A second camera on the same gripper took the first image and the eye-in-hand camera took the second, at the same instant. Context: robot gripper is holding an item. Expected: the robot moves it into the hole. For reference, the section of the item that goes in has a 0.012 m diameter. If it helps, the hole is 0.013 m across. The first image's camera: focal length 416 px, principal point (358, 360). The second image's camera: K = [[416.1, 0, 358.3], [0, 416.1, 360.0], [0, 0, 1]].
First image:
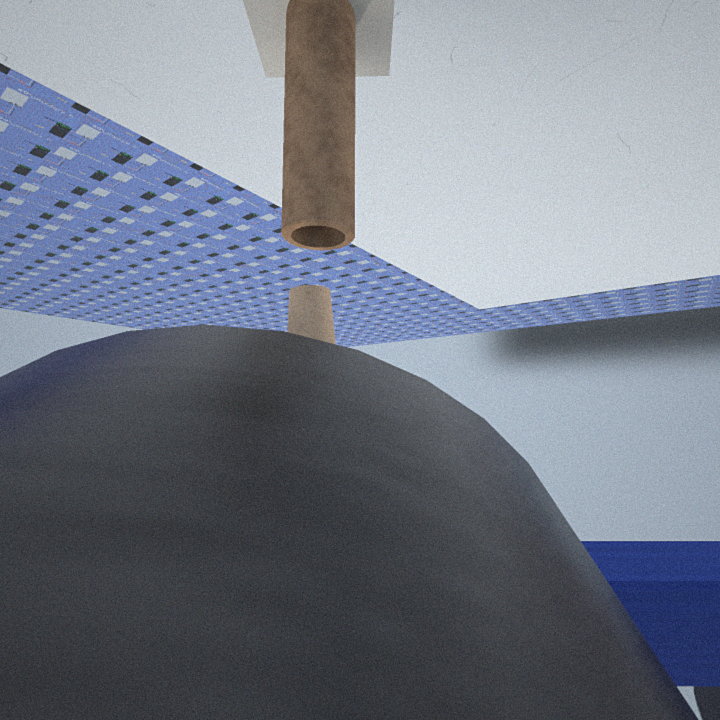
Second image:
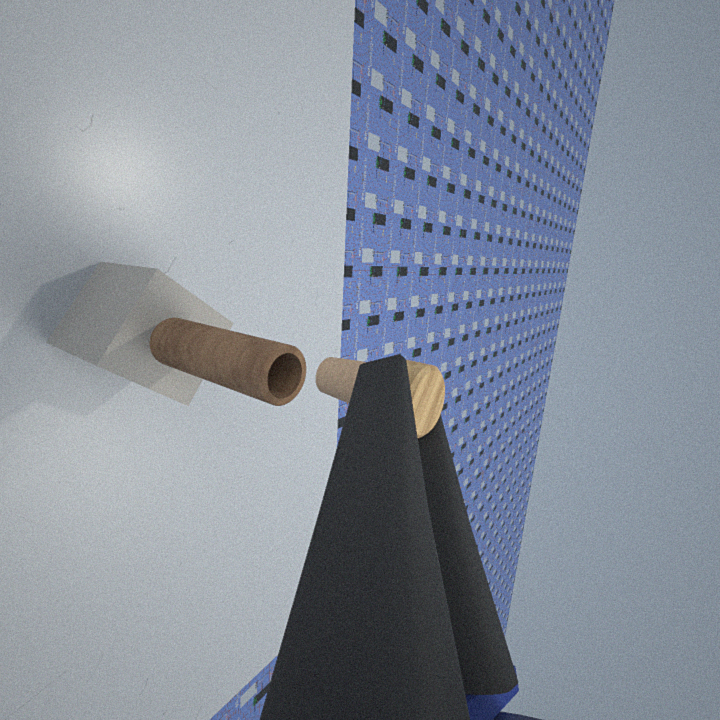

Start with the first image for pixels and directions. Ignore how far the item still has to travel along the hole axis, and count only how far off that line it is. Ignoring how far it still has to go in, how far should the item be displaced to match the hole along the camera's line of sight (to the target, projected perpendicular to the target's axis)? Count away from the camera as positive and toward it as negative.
-4.4 mm

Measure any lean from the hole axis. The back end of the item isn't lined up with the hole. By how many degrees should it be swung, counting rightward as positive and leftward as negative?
-2.2°

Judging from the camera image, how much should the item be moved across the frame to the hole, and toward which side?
1.9 mm toward the right

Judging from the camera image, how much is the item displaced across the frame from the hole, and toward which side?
1.9 mm toward the left
